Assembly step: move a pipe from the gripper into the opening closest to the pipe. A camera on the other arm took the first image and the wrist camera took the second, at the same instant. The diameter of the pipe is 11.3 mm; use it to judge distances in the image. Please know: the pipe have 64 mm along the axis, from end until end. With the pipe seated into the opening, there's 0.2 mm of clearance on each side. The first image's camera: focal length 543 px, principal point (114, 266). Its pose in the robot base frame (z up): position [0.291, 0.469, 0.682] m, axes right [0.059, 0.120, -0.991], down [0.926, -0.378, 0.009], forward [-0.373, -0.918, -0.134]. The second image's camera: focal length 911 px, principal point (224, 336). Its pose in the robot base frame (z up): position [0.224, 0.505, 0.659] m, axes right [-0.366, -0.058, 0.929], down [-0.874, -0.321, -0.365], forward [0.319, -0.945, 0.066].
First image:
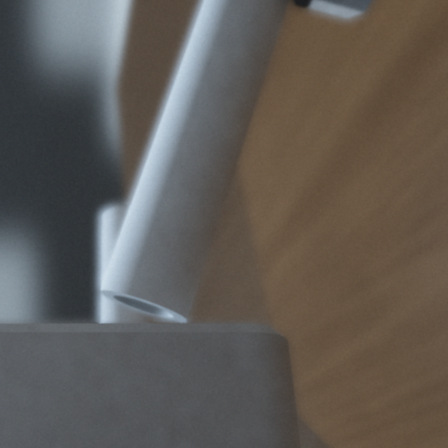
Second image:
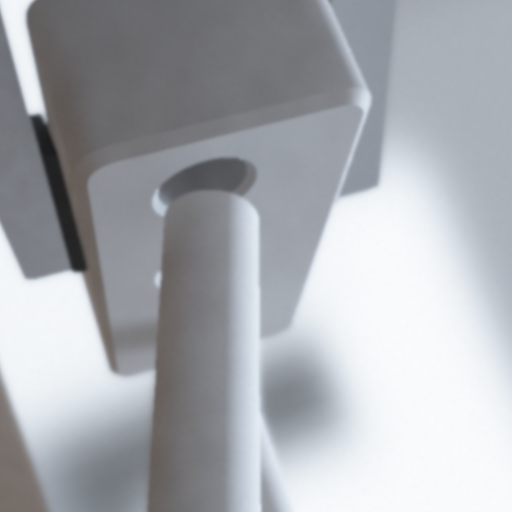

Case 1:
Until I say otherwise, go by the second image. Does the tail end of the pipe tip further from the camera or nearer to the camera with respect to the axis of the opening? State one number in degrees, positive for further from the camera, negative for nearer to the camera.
-15

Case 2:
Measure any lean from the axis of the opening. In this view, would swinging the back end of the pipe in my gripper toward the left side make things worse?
Yes

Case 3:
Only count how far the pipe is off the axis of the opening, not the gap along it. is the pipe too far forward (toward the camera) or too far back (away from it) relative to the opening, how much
too far forward, 1.4 mm

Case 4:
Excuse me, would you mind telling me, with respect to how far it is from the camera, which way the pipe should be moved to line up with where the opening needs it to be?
Farther from the camera
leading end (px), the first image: (142, 306)
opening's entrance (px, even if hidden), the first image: (136, 349)
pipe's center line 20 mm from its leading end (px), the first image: (192, 159)
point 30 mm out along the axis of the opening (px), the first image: (132, 139)
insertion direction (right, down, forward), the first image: [0.00, 0.92, -0.38]
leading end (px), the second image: (211, 220)
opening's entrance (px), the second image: (205, 189)
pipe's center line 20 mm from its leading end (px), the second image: (207, 366)
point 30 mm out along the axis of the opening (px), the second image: (286, 415)
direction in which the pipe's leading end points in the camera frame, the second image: [0.01, -0.85, 0.52]
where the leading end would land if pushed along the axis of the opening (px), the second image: (198, 186)
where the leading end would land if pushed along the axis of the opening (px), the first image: (143, 346)

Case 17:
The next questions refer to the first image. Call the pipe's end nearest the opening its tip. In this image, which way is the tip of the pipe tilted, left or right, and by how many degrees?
Left, 20 degrees

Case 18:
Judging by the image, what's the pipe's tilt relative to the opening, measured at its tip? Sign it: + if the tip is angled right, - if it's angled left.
-20°
